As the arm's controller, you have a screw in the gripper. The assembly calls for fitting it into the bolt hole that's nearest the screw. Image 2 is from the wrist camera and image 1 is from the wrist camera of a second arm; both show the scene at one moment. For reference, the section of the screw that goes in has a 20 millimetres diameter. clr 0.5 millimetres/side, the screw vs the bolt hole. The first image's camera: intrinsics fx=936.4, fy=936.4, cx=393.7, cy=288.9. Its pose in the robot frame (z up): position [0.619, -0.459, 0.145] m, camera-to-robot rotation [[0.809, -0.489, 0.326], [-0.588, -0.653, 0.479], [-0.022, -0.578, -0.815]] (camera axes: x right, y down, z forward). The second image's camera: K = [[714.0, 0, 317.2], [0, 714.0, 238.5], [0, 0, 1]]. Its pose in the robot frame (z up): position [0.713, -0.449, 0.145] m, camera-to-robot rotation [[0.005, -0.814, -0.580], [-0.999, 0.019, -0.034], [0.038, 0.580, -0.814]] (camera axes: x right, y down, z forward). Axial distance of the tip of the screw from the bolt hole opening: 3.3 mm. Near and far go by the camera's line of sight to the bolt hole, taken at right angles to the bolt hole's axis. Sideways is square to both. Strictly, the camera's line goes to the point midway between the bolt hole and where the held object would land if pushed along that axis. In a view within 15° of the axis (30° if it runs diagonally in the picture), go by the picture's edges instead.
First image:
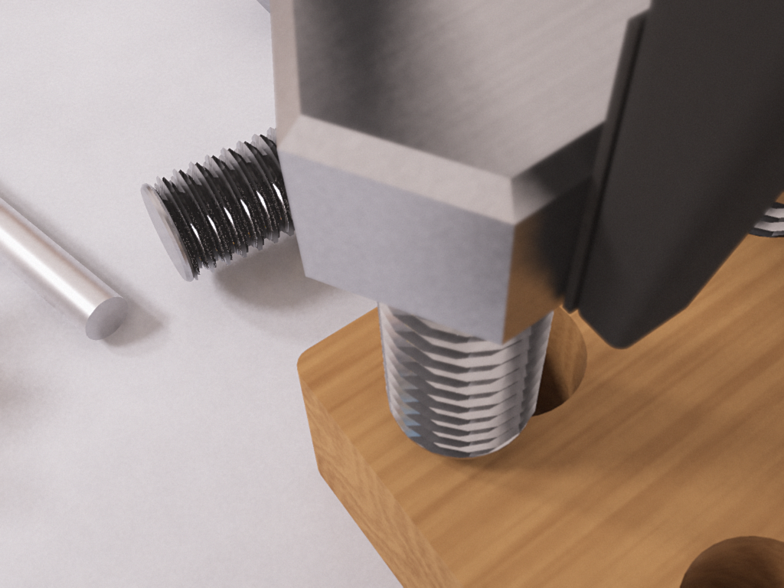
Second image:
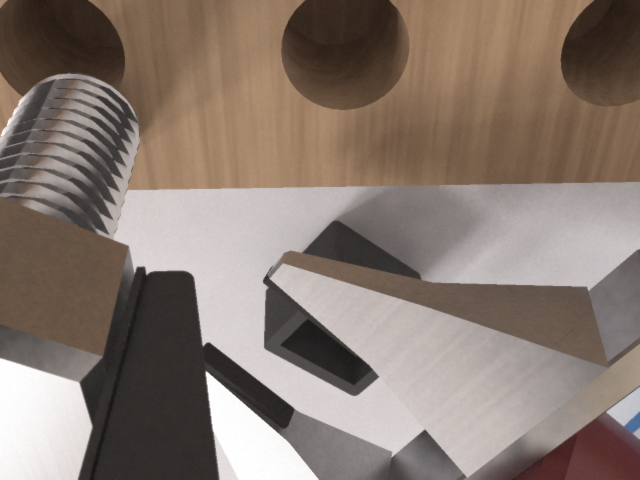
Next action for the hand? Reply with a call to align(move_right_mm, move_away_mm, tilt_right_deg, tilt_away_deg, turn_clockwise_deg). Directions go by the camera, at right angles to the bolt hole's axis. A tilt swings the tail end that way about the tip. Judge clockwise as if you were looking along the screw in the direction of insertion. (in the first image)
align(6.1, 9.5, 1, 3, 0)
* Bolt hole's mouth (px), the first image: [511, 351]
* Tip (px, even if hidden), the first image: [461, 392]
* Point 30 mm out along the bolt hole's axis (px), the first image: [532, 212]
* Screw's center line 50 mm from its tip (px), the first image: [470, 135]
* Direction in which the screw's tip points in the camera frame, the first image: [0.04, 0.54, 0.84]
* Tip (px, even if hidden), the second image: [81, 124]
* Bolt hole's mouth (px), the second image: [58, 53]
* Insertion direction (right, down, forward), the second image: [-0.04, -0.58, 0.81]
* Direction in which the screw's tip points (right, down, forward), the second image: [-0.06, -0.62, 0.79]
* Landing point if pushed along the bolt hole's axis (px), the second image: [86, 115]
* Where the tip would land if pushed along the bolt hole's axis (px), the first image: [460, 404]
